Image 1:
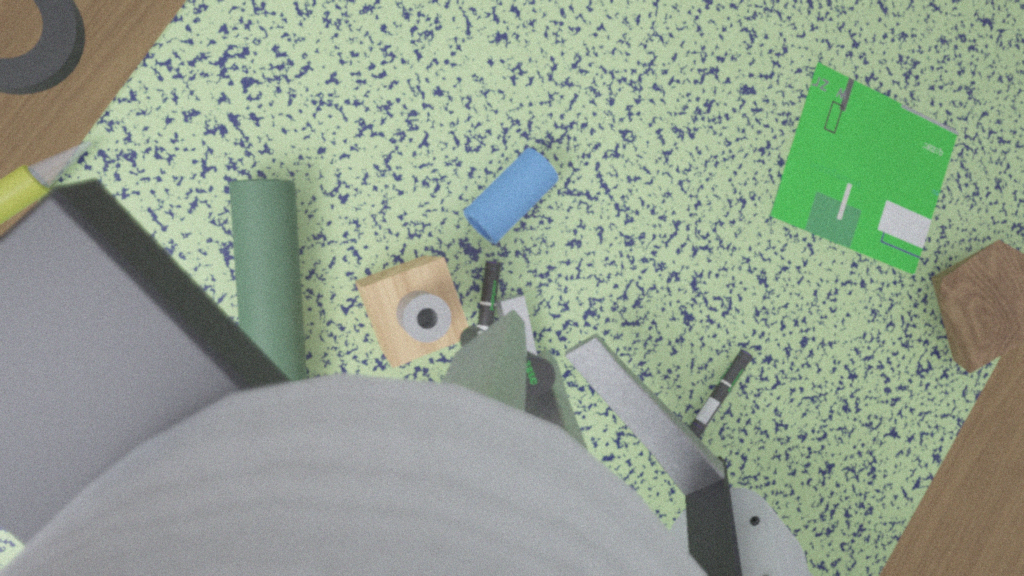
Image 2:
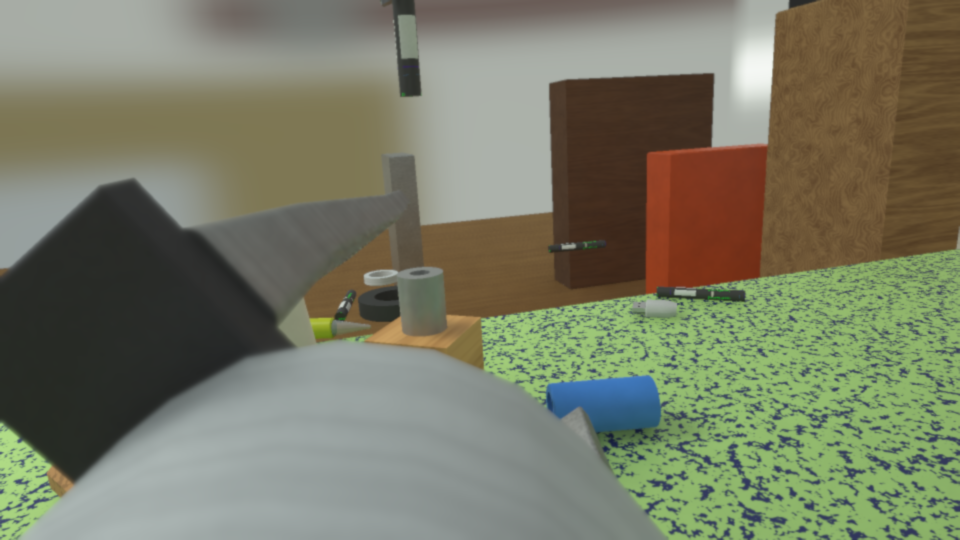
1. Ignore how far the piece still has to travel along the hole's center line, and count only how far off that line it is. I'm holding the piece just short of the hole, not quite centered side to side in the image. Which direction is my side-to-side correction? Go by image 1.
Leftward.

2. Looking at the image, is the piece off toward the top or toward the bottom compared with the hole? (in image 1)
It's off toward the top of the image.

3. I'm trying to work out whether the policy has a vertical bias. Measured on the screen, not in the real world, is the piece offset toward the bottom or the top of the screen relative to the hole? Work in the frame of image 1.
Top

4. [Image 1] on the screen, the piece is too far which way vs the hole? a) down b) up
b
